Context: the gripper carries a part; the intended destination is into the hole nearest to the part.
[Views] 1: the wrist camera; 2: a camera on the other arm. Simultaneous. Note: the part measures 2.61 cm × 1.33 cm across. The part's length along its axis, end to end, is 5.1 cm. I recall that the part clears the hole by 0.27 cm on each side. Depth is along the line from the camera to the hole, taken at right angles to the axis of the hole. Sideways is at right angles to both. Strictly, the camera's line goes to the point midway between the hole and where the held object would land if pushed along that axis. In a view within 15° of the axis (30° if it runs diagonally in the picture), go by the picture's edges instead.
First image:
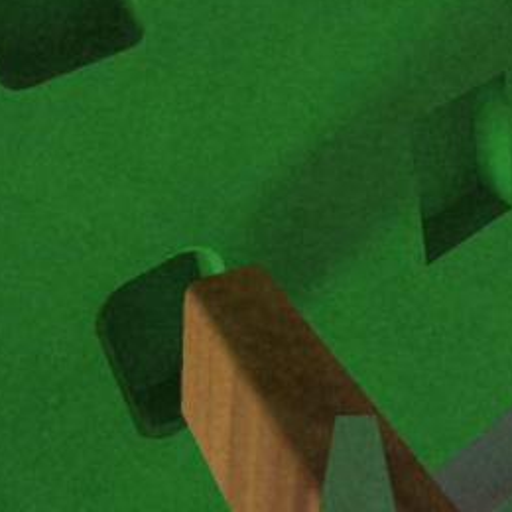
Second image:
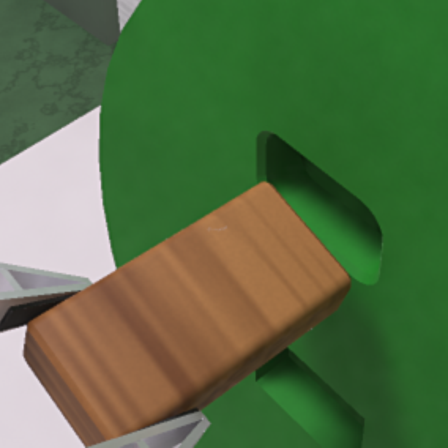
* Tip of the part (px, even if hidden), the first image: (220, 337)
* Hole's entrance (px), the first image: (179, 345)
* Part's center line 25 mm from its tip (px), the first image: (296, 455)
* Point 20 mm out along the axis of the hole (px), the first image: (236, 432)
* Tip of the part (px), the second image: (302, 243)
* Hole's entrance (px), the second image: (315, 206)
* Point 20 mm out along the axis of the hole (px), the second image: (233, 263)
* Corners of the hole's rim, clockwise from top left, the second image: (260, 127), (379, 220), (372, 288), (260, 195)
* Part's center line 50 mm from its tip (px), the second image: (73, 396)
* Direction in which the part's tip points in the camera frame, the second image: [0.71, -0.38, 0.60]
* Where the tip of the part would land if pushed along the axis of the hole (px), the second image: (320, 231)
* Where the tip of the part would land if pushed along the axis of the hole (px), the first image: (208, 320)

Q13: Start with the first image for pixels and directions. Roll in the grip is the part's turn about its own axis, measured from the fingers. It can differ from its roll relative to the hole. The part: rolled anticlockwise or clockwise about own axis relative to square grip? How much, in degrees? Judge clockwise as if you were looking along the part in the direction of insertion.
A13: Clockwise, 7°

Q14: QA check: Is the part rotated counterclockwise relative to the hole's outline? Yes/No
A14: No

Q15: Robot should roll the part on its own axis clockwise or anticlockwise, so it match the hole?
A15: anticlockwise

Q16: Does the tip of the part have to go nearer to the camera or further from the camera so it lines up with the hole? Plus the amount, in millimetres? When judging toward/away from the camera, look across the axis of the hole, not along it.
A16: 0 mm

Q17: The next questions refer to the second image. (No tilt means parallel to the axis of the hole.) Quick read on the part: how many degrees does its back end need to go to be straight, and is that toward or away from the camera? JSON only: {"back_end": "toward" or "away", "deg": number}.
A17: {"back_end": "away", "deg": 2}

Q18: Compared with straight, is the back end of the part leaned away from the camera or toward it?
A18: Toward the camera
